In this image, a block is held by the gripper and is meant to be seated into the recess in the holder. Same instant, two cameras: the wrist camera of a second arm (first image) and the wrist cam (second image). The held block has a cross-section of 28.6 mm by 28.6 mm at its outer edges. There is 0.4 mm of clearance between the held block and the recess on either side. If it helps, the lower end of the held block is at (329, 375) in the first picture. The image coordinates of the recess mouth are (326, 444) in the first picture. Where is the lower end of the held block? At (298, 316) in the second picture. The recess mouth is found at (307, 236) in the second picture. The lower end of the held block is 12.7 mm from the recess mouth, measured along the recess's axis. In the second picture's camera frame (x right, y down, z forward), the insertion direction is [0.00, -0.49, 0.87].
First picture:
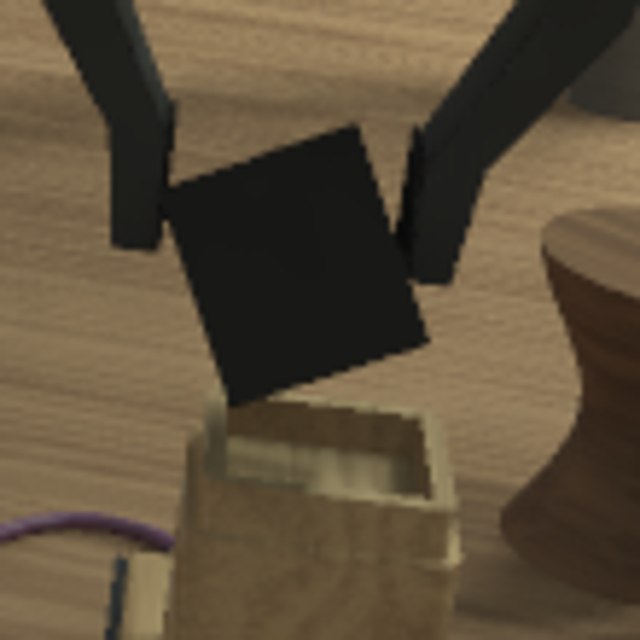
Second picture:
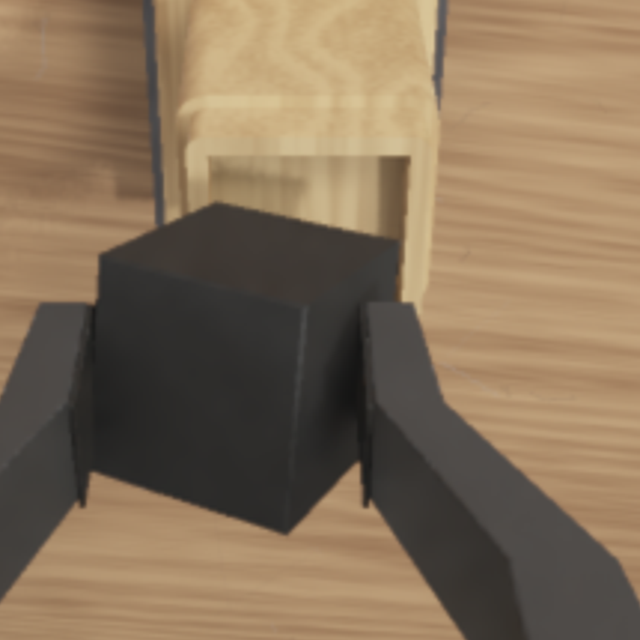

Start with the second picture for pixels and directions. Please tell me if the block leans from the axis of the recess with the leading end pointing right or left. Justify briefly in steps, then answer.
Leading end at (298, 316)
30 mm back along its center line: (197, 387)
If it were straight, that would be at (301, 481)
The difference has a component of 101.3 px left
At about 8.12 px/mm, that's 101.3 / 8.12 = 12.5 mm
Its tail end leans asin(12.5 / 30) = 25° that way, so its leading end points right
Answer: Right
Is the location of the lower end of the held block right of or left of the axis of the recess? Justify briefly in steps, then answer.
Leading end at (298, 316), recess at (307, 236)
Gap along the axis ≈ 12.7 mm
Pushed straight in, it lands at (297, 259)
Its miss has a component of 11.5 px left
Scale that way ≈ 6.61 px/mm
Offset = 11.5 / 6.61 = 1.7 mm
Answer: Left
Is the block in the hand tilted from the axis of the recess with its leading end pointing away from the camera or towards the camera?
Away
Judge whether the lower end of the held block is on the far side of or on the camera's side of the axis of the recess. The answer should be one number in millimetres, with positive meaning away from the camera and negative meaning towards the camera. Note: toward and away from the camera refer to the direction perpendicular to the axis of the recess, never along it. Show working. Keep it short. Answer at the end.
The second picture: leading end at (298, 316), recess at (307, 236)
The first picture: leading end at (329, 375), recess at (326, 444)
Let g be the gap along the axis, d the offset away from the second picture's camera, and s the offset to the right in the second picture
s ≈ -1.7 mm
In the second picture it looks 11.2 mm out along the axis: 0.62 g + 0.79 d + 0.01 s = 11.2
In the first picture it looks 9.8 mm out along the axis: 0.92 g - 0.4 d + 0.05 s = 9.8
Solving: g = 12.6 mm, d = 4.3 mm
Answer: 4.3
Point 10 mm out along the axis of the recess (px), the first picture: (337, 382)
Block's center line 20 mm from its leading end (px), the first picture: (285, 242)
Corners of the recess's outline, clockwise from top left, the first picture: (227, 393), (420, 416), (435, 500), (225, 473)
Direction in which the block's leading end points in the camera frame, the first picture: [0.31, 0.95, -0.02]
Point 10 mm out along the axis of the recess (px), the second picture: (309, 280)
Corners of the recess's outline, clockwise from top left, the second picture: (207, 155), (410, 155), (401, 312), (212, 312)
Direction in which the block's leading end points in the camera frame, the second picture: [0.43, -0.10, 0.90]
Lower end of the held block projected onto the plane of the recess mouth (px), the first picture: (316, 455)
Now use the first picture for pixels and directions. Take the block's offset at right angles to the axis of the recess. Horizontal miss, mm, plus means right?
-1.2 mm
